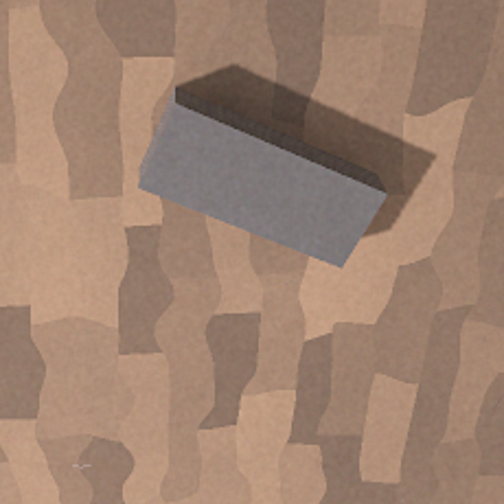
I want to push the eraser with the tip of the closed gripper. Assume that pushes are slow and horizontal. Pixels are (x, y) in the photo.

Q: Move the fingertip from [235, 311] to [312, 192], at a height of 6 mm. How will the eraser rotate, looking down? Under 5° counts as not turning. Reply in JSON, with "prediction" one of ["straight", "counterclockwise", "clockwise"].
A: {"prediction": "counterclockwise"}
